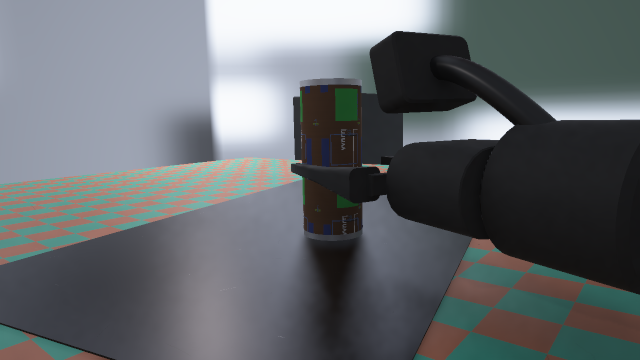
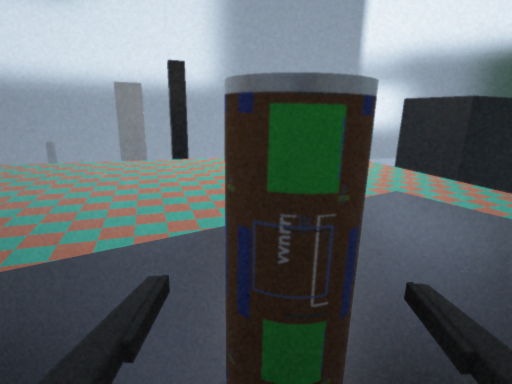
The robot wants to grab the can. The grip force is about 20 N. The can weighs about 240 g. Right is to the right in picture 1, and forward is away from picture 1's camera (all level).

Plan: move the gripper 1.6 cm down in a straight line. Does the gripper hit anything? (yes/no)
no
